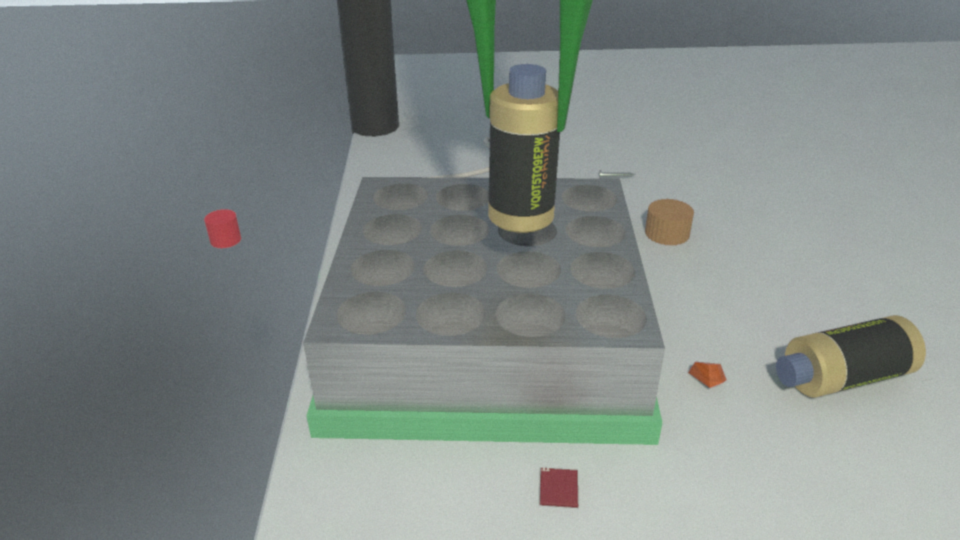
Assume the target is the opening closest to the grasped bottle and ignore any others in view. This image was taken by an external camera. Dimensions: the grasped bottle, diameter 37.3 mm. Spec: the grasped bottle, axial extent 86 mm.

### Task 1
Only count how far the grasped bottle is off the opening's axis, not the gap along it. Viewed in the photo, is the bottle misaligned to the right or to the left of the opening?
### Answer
Left

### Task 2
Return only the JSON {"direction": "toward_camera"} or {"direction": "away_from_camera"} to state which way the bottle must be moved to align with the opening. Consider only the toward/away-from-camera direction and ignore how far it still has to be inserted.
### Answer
{"direction": "away_from_camera"}

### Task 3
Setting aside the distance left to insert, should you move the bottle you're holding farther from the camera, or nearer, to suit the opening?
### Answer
Farther
